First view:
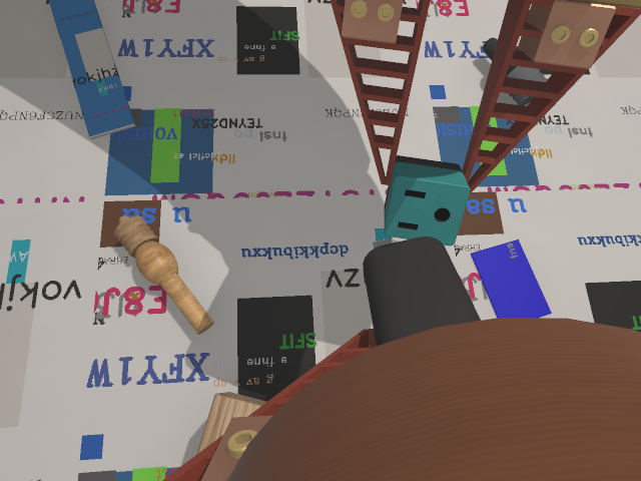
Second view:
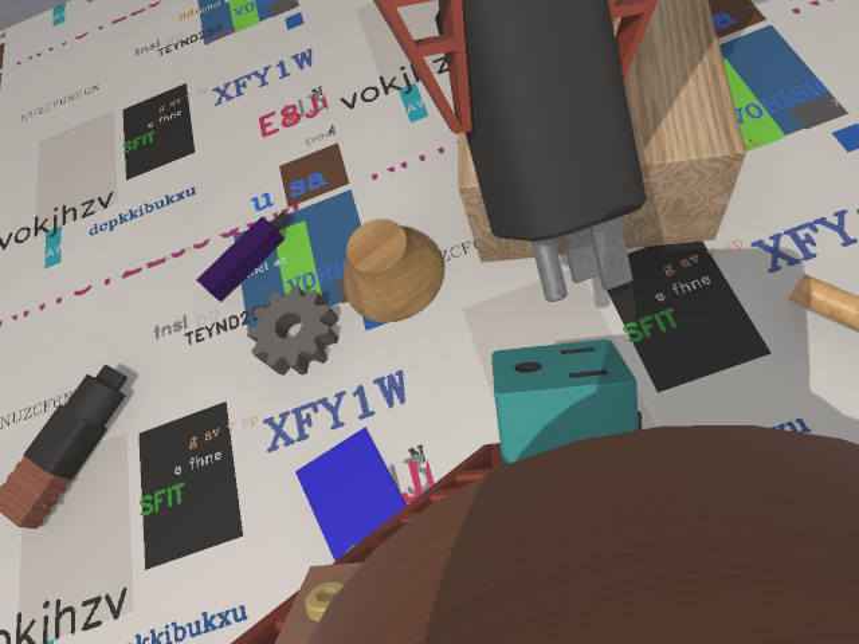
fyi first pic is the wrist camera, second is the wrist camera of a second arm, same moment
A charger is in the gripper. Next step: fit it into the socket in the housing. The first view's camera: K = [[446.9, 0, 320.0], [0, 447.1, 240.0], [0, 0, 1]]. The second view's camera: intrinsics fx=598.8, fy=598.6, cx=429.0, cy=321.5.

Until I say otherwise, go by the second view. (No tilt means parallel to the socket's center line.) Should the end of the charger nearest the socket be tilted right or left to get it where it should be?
left
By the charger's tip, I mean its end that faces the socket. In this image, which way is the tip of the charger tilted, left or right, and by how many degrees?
Right, 9 degrees
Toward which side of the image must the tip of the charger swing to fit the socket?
Left
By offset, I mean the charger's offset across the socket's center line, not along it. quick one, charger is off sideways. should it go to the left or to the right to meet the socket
to the left
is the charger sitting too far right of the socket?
yes
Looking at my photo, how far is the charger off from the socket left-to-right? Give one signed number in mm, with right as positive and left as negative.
+6.0 mm
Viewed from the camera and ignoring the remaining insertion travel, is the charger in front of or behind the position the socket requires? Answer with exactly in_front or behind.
behind
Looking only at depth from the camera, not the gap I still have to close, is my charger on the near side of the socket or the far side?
It's on the far side.
